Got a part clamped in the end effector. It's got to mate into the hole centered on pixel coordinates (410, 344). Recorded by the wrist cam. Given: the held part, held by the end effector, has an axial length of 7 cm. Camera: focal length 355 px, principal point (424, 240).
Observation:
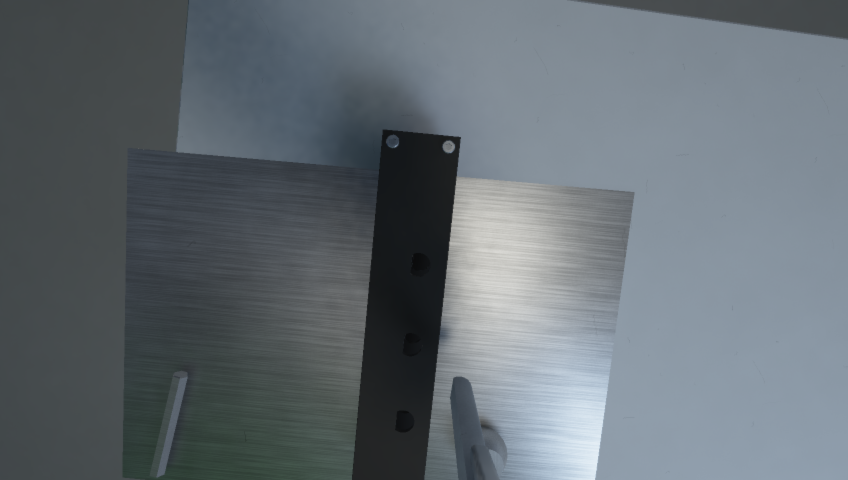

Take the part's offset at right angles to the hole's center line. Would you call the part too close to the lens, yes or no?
No
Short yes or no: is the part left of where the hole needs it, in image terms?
No
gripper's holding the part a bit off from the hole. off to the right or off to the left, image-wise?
to the right
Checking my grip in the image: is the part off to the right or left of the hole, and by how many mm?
Right, 22.9 mm
